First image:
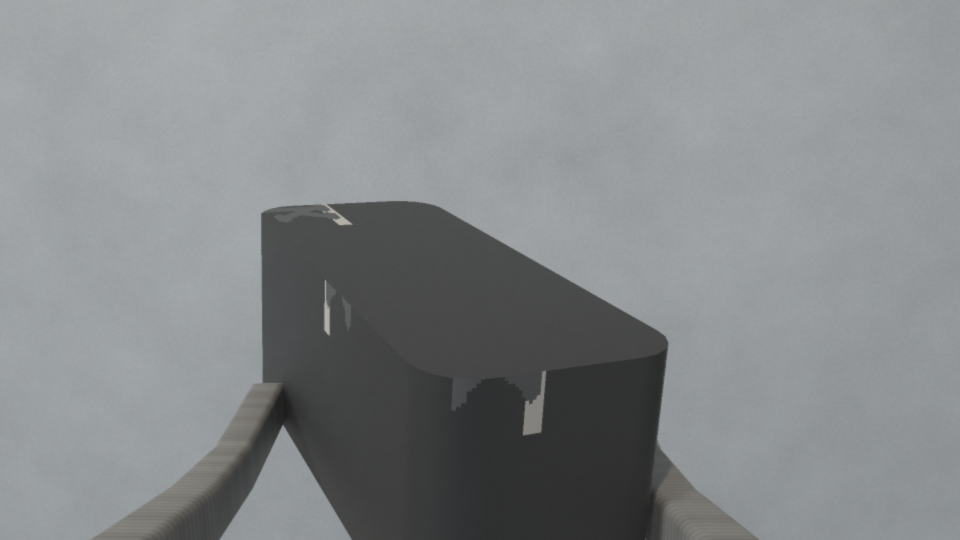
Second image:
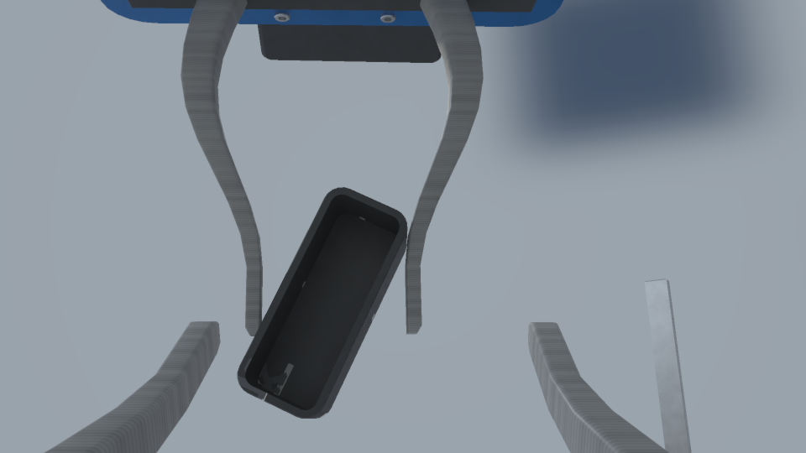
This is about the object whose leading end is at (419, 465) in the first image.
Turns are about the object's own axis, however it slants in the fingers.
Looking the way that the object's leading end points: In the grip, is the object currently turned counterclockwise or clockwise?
counterclockwise
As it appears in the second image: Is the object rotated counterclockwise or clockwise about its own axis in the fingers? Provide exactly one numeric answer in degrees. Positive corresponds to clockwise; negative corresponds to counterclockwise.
+26
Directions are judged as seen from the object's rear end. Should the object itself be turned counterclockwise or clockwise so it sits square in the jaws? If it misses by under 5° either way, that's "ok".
clockwise
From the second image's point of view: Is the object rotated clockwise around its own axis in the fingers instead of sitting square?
yes
